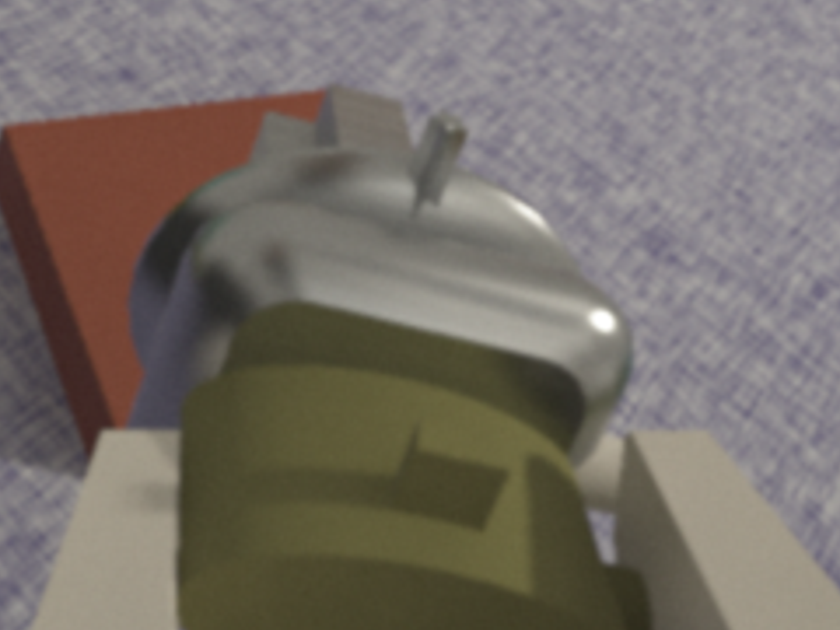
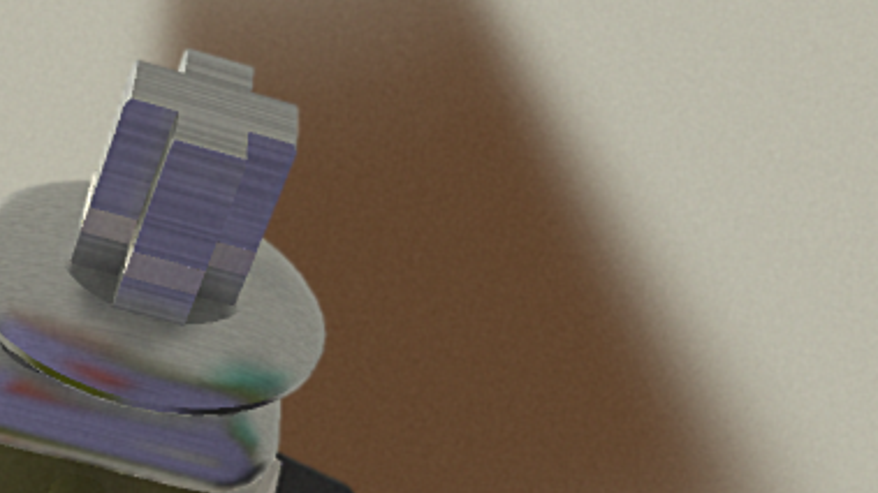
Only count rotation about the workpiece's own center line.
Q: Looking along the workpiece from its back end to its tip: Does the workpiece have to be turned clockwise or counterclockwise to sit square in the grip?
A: Counterclockwise
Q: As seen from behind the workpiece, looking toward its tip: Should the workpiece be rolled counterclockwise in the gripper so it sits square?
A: Yes
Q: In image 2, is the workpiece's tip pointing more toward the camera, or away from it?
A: Toward
